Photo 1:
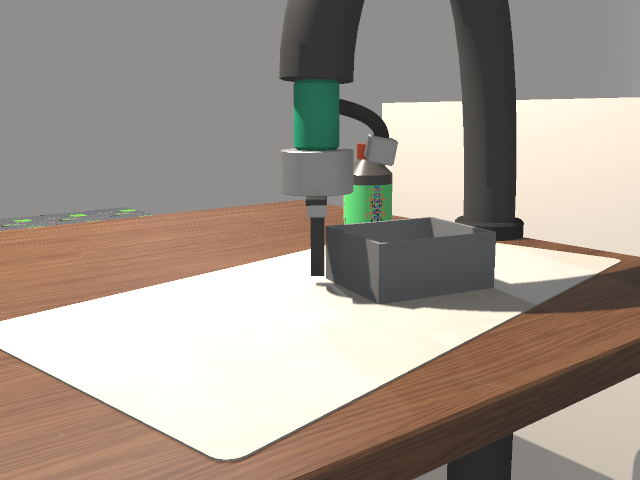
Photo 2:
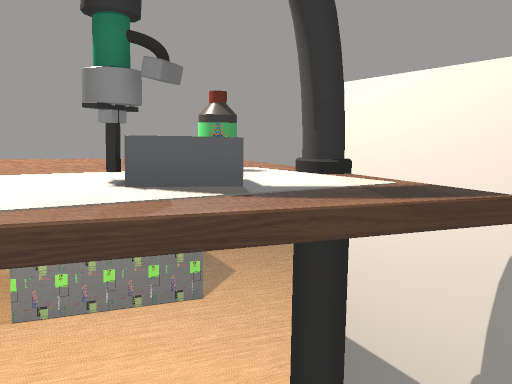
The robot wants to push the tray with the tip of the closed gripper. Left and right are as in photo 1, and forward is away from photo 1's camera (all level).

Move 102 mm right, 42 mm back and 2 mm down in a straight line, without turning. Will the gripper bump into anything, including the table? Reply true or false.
true
